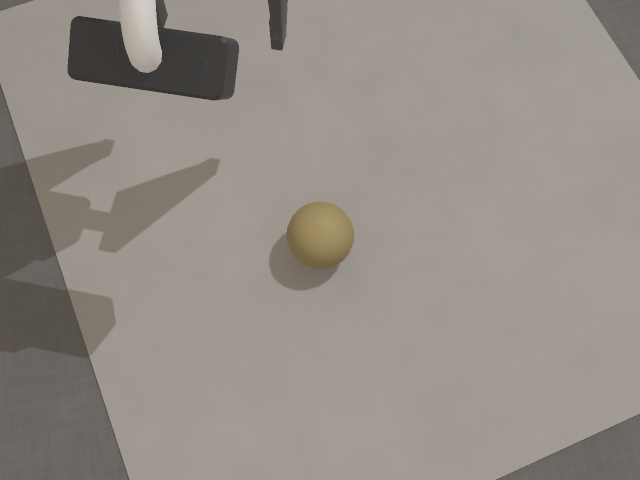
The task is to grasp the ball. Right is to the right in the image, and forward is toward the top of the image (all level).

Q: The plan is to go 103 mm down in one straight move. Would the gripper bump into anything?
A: Yes
